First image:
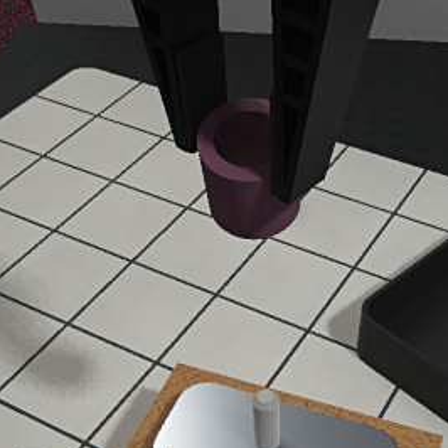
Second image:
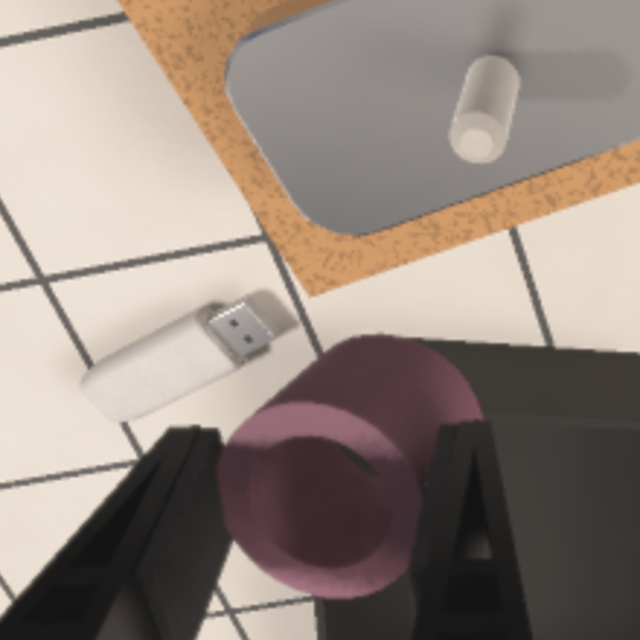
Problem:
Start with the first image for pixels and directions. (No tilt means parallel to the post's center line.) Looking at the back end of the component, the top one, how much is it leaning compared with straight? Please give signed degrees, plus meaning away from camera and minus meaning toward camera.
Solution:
-16°
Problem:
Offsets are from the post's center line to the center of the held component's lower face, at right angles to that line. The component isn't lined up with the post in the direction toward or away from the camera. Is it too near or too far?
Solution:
Too near
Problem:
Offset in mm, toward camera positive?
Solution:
1.7 mm
